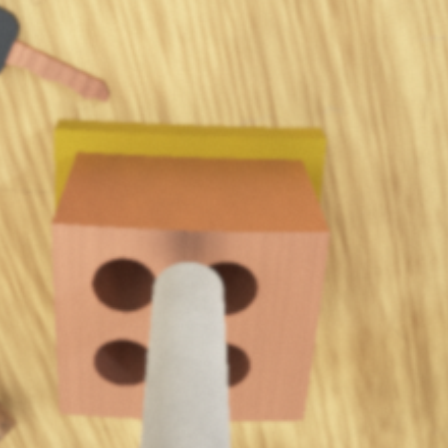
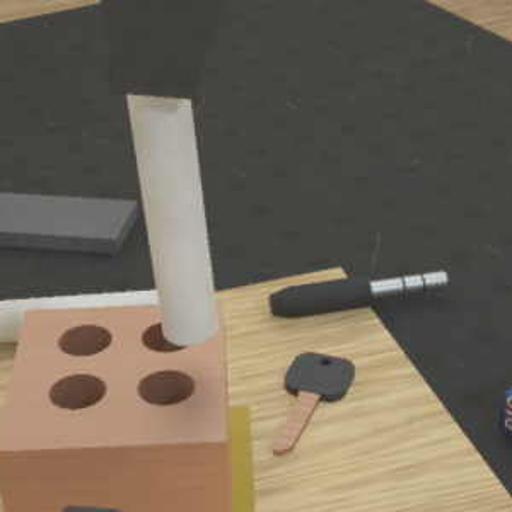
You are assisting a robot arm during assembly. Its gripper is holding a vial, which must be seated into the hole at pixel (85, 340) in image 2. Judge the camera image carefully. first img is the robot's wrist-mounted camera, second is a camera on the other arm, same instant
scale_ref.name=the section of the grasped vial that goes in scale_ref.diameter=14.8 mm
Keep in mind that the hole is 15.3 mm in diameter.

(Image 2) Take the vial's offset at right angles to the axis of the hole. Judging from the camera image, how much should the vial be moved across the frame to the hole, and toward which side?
29 mm toward the left
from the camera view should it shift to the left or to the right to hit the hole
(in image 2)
to the left
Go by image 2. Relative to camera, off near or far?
Near
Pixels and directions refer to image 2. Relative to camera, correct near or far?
Far
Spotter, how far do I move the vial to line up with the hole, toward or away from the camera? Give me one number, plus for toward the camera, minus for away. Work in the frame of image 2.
-18 mm
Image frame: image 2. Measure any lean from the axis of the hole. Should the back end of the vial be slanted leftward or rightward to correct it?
It should be slanted rightward.
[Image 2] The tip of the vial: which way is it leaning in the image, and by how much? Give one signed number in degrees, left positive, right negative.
-3°
